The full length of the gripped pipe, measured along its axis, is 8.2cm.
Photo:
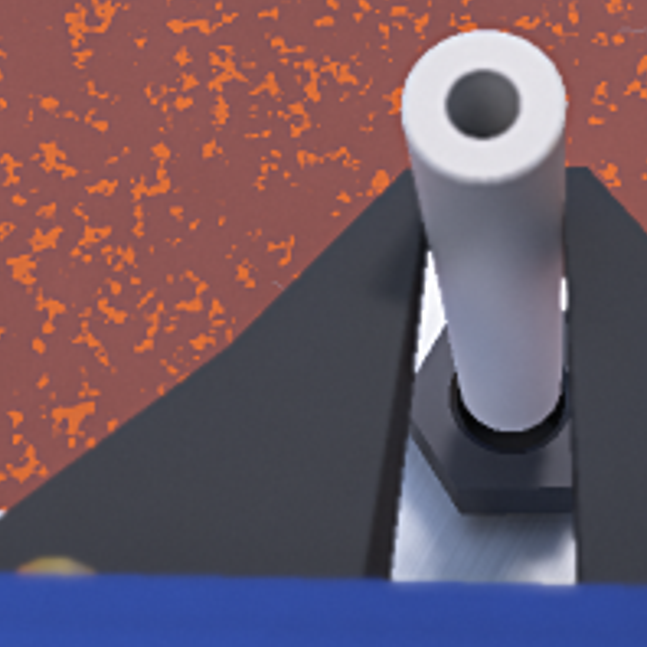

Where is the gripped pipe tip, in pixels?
(510, 381)
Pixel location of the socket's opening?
(510, 395)
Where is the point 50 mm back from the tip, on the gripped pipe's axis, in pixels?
(496, 245)
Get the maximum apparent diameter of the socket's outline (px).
108 px
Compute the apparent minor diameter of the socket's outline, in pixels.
100 px
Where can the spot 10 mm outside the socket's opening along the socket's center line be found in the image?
(509, 361)
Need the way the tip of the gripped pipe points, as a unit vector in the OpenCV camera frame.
[0.12, 0.34, 0.93]
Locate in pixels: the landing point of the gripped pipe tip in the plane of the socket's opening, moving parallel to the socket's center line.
(511, 406)
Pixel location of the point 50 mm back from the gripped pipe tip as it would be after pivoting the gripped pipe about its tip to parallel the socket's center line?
(501, 158)
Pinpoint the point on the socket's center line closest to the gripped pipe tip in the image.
(509, 371)
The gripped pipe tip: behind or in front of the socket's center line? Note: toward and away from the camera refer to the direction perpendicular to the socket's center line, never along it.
In front
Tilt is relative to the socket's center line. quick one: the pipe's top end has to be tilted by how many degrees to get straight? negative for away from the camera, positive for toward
-9°
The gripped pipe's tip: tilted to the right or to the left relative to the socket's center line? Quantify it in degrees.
Right, 1°
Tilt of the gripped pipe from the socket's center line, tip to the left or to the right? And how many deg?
Right, 1°
